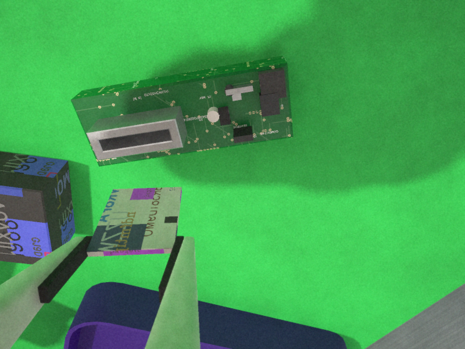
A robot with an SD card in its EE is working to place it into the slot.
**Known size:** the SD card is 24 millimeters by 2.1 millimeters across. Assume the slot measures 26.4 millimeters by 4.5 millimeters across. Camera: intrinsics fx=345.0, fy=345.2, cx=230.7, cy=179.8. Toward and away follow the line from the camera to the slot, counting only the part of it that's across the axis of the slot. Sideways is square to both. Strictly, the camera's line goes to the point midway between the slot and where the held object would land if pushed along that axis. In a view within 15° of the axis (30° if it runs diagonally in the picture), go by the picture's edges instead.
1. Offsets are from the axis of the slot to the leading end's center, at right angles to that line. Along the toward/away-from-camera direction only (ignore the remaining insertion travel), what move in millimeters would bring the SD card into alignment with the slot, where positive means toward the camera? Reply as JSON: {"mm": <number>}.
{"mm": 9.4}
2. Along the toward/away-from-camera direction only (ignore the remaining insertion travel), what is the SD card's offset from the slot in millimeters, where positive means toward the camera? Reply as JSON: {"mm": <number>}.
{"mm": -9.4}
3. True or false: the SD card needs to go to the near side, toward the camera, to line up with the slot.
True
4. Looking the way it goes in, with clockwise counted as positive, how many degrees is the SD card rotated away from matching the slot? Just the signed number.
+10
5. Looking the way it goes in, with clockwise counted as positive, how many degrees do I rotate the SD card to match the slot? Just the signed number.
-10
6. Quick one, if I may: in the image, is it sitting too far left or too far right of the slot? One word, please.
right
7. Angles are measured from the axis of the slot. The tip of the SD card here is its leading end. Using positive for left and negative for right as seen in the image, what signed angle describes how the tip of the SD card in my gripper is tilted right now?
3°
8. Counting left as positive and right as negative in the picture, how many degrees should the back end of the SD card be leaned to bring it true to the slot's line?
3°
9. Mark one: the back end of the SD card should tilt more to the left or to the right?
left
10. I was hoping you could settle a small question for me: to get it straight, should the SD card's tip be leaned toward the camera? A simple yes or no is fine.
Yes
